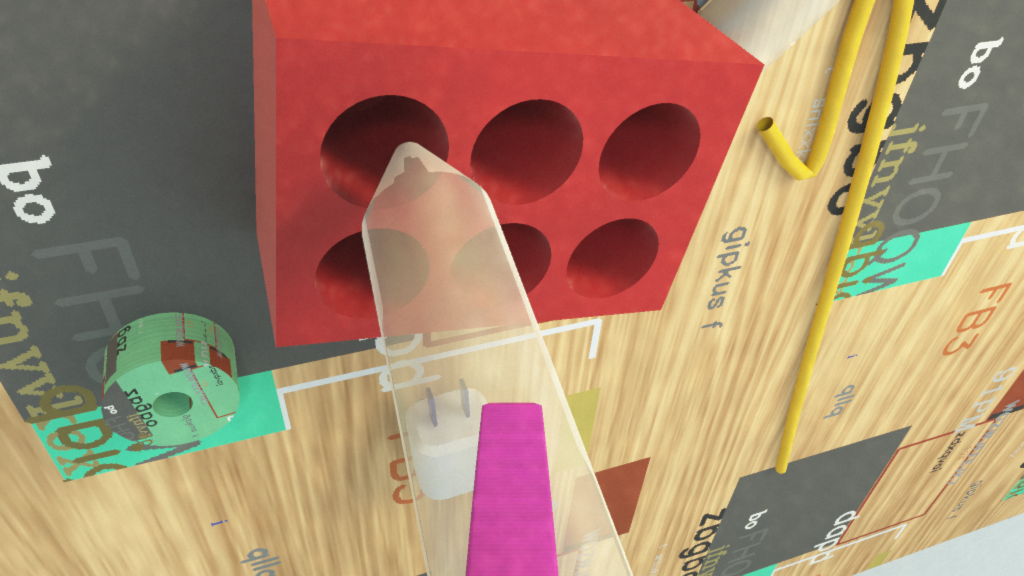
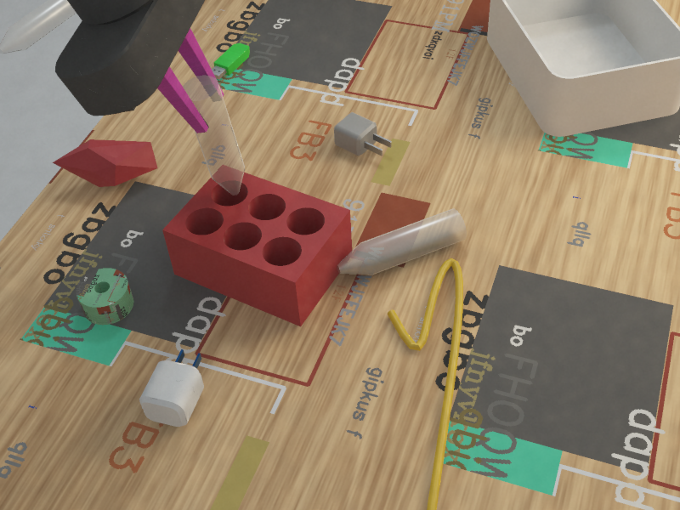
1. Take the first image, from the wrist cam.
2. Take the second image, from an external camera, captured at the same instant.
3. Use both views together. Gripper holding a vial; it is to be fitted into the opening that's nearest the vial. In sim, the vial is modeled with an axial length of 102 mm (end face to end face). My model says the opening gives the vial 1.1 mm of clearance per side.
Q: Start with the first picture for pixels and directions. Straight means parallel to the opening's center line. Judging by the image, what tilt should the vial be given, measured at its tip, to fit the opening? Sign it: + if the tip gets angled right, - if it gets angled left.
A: -6°

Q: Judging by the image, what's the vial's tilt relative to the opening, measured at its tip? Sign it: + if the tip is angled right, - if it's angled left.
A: 6°

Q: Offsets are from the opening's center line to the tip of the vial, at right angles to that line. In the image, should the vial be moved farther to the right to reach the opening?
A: No

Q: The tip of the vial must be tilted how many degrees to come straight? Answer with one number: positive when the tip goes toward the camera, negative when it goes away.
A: -3°

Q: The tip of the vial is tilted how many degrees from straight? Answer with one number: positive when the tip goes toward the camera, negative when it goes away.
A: +3°

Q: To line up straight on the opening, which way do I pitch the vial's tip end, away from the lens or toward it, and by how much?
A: Away from the lens, 3°
